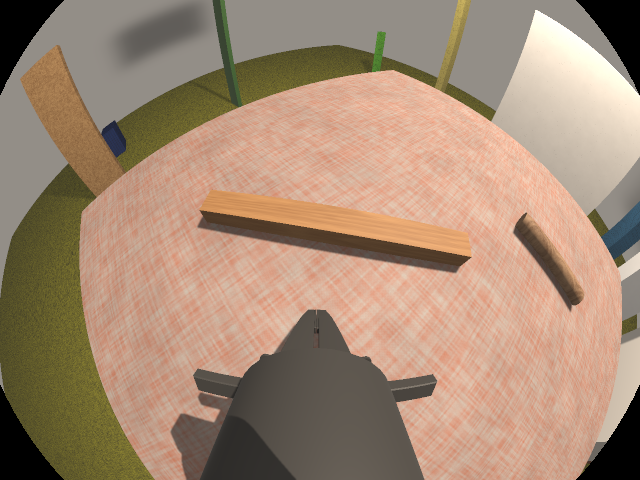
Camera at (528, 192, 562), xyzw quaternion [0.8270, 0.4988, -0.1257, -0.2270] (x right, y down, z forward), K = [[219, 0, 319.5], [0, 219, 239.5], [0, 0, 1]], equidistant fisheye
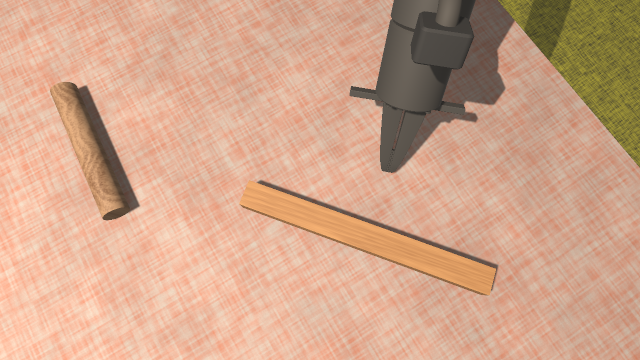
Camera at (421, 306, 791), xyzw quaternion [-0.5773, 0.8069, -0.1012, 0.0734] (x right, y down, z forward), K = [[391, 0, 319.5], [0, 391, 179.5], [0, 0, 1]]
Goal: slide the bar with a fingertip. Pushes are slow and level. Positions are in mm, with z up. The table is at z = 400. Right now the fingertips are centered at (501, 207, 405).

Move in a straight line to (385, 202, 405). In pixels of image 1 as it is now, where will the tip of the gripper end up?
(256, 202)

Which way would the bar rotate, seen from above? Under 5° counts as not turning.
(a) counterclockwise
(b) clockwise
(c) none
b

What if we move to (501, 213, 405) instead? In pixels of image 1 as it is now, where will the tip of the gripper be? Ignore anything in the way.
(324, 307)

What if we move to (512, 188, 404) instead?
(301, 337)
